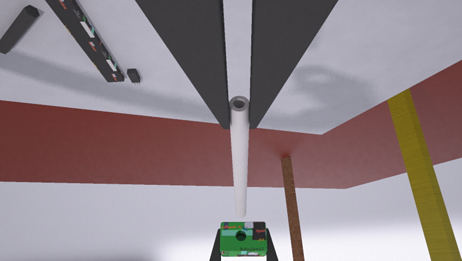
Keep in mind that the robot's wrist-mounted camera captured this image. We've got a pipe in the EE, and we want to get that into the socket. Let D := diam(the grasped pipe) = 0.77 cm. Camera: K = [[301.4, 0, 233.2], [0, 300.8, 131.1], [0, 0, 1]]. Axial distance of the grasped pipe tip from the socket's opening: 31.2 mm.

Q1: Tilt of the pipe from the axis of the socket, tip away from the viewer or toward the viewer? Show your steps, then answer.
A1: If it were straight, the pipe would be seen about 20° from end-on
It's seen about 18° from end-on
Its tail end leans 20 - 18 = 2° toward the viewer, so its tip points away from the viewer
Final answer: away

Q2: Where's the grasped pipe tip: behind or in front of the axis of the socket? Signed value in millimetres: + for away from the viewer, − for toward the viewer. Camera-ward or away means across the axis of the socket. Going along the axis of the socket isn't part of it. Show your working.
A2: Tip at [240, 212], socket at [241, 235]
Gap along the axis ≈ 31.2 mm
Pushed straight in, it lands at [241, 226]
Its miss has a component of 8.9 px away from the viewer
Scale that way ≈ 1.26 px/mm
Offset = 8.9 / 1.26 = 7.1 mm
Final answer: 7.1

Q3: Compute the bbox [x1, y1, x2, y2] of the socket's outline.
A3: [235, 229, 246, 240]

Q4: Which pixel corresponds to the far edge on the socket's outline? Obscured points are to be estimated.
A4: [240, 229]

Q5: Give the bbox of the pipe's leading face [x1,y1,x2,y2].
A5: [235, 207, 246, 218]

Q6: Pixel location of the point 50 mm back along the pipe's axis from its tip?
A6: [240, 186]

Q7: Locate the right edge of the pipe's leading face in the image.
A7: [246, 212]

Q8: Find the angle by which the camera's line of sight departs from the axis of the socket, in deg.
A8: 16 deg

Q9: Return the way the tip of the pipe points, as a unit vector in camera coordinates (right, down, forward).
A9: [0.03, 0.54, 0.84]
